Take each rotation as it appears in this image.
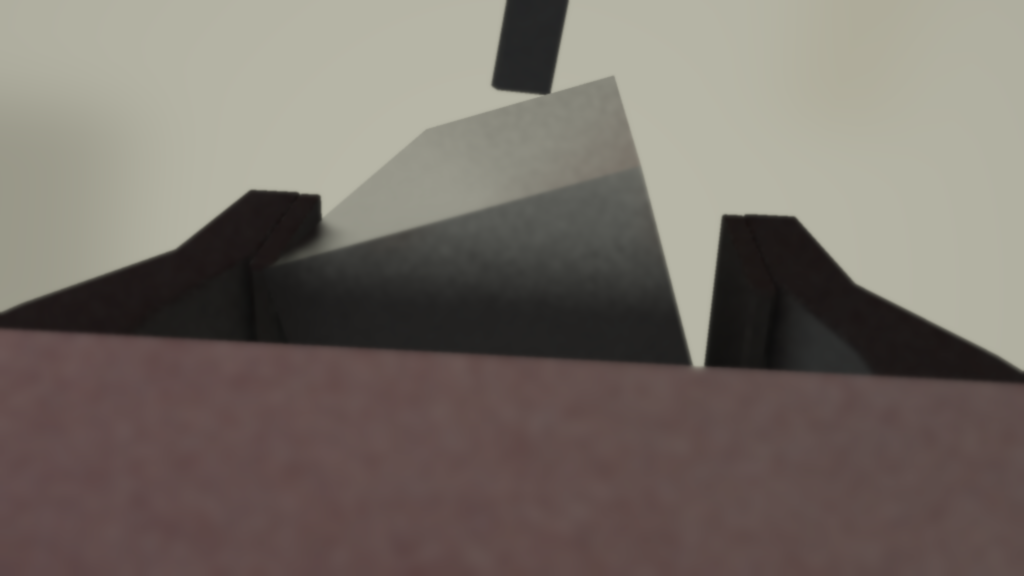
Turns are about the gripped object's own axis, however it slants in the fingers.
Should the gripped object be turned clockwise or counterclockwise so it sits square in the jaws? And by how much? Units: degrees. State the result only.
Clockwise, 19 degrees
